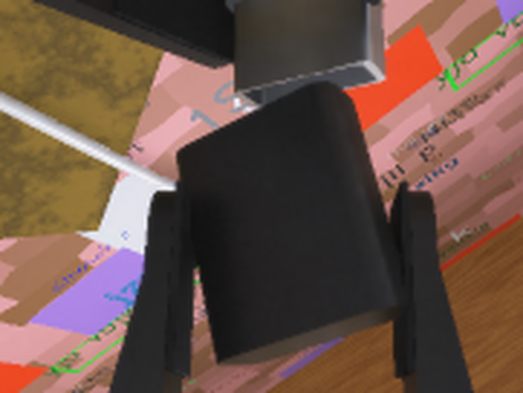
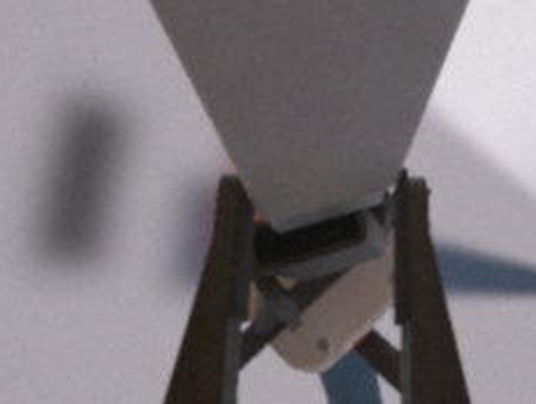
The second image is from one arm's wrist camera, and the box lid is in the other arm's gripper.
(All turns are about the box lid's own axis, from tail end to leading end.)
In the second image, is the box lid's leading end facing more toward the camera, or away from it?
Toward
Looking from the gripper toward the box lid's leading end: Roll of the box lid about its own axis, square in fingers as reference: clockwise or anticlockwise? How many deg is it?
Anticlockwise, 28.5 degrees
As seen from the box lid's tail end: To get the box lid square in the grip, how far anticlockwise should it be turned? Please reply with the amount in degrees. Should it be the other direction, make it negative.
-28.5
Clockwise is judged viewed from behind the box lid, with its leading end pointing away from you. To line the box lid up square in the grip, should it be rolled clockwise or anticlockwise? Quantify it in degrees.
Clockwise, 28.5 degrees
